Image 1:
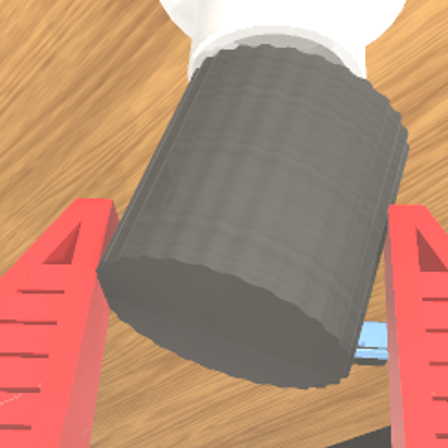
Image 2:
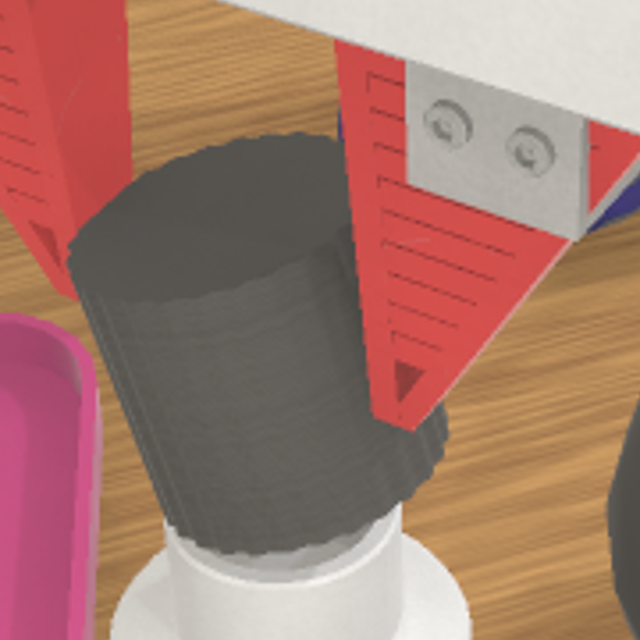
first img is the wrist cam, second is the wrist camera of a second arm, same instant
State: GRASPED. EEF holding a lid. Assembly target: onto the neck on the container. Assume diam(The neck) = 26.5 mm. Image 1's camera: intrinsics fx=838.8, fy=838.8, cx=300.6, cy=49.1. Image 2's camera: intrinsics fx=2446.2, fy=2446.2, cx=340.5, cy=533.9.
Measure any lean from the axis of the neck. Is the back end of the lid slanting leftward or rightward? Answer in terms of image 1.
It slants leftward.

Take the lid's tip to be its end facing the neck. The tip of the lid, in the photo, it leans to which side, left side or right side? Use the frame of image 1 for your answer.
right

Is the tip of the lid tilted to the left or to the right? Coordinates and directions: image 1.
The tip is tilted to the right.

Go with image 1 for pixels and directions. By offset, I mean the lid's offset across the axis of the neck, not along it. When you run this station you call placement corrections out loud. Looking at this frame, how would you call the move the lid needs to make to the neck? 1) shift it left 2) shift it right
1

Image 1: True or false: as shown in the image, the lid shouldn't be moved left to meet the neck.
False

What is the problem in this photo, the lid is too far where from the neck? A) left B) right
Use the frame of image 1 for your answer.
B
